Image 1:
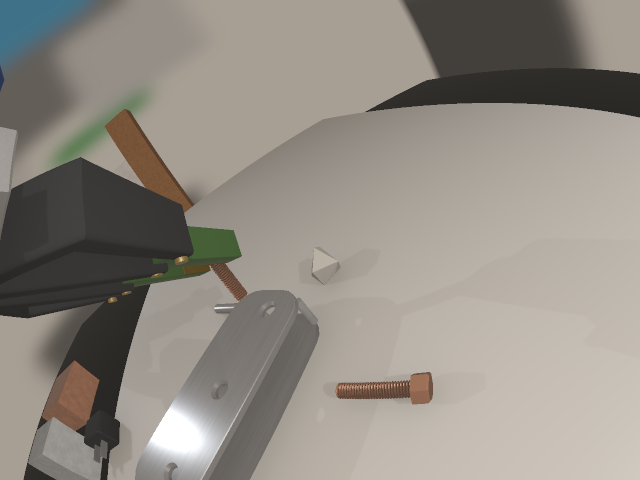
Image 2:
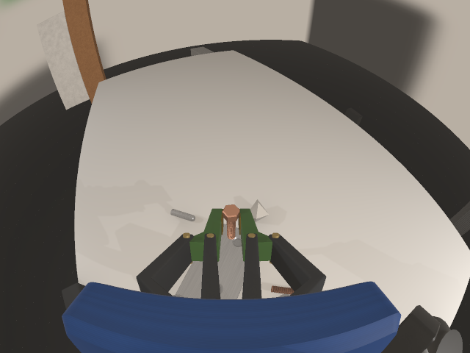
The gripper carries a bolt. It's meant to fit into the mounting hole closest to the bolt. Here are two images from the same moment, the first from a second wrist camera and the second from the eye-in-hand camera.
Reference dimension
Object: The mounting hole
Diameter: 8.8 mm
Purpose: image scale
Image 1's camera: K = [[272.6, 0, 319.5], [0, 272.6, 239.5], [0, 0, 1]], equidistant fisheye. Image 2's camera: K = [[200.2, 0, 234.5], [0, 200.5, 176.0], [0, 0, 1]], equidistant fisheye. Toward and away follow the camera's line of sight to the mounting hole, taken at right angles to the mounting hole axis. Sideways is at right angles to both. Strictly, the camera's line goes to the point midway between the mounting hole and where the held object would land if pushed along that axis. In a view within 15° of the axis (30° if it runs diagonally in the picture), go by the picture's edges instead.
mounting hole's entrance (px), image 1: (266, 309)
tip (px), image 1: (242, 296)
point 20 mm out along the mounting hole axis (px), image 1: (246, 286)
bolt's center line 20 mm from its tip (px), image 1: (221, 269)
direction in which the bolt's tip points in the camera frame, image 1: [0.46, 0.80, 0.39]
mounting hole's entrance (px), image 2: (238, 241)
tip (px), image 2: (231, 236)
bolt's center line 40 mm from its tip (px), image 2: (231, 211)
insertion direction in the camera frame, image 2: [-0.01, 0.65, 0.76]
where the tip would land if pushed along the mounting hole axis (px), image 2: (231, 241)
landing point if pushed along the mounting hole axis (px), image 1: (257, 312)

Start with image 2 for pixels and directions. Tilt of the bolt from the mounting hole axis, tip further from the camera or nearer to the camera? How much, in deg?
nearer, 6°

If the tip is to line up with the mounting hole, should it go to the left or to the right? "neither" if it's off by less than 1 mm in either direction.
right

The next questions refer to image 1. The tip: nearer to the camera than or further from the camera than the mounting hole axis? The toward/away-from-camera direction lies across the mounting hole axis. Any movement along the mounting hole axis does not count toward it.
further

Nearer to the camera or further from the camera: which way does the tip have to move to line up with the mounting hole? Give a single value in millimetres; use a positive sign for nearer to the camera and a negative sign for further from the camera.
4.6

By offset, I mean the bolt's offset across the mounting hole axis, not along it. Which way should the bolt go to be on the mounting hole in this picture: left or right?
right
